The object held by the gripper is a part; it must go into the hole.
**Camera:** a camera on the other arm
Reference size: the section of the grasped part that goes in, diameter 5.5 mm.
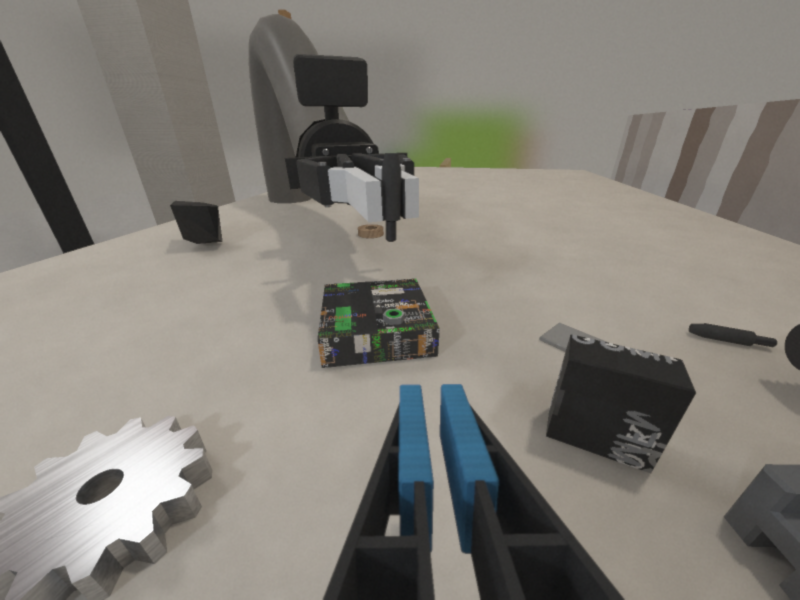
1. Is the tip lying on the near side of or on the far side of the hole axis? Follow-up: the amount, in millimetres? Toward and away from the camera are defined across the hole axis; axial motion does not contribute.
near side, 1 mm
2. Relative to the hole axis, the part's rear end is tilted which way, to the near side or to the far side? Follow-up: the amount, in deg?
far side, 1°
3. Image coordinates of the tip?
(391, 240)
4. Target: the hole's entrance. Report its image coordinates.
(393, 313)
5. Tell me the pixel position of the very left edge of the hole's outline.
(388, 313)
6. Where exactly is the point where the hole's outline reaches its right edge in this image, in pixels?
(398, 313)
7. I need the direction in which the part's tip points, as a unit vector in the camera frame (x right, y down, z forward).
[-0.02, 0.89, 0.45]
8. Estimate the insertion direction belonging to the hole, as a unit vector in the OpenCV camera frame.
[0.00, 0.89, 0.46]
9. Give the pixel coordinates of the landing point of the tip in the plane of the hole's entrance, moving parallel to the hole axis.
(392, 314)
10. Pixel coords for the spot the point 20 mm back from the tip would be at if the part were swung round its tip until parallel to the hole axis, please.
(390, 200)
